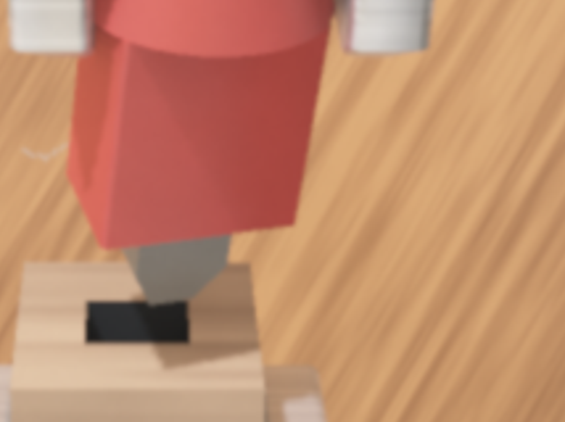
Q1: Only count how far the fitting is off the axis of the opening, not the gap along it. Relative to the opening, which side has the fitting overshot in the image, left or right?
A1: Right
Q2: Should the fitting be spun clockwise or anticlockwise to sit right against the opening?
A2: clockwise
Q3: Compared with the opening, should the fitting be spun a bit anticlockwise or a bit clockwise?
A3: clockwise
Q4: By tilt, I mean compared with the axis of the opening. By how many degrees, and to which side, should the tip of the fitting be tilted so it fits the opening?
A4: 6° to the right
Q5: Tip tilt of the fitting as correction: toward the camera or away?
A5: As correction, the tip should be tilted 4° toward the camera.
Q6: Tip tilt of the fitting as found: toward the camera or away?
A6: As found, the tip is tilted 4° away from the camera.
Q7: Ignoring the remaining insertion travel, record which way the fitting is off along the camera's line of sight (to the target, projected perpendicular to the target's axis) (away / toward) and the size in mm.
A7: Toward, 2.9 mm
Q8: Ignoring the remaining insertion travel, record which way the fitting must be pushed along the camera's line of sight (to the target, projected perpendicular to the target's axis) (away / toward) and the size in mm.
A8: Away, 2.9 mm
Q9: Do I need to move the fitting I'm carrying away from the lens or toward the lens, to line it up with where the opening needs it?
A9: I need to move it away from the lens.
